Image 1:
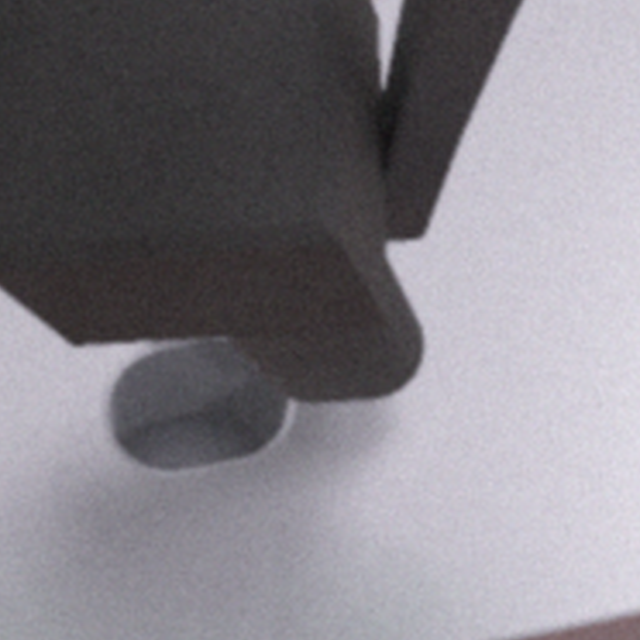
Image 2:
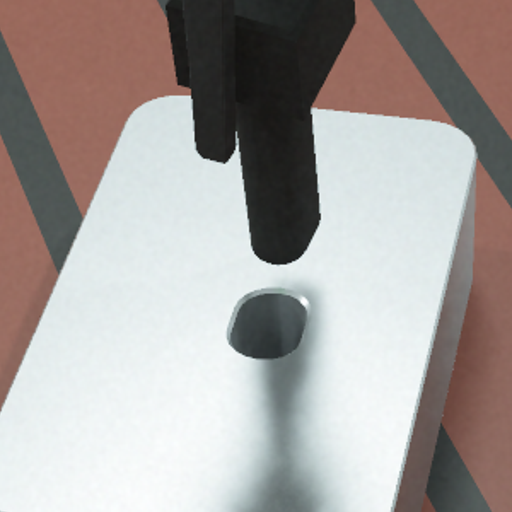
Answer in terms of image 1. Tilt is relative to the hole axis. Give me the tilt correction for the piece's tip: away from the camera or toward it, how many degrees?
Toward the camera, 6°

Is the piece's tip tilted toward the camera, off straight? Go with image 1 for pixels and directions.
No.

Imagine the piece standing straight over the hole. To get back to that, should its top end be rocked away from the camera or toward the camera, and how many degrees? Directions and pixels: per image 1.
Away from the camera, 6 degrees.

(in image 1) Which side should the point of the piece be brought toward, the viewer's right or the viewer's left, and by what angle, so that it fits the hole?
The viewer's left, 14°

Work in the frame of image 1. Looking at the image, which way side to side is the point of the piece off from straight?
Right

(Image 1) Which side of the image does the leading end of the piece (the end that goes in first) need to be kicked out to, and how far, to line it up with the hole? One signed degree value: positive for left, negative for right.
14°

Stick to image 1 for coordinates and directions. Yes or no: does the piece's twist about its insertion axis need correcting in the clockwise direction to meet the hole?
No

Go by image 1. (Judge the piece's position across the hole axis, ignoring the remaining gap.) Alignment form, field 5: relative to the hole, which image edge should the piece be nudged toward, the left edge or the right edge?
Left edge

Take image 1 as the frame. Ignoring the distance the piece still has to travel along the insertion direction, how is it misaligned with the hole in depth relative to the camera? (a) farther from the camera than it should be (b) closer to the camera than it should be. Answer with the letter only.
a
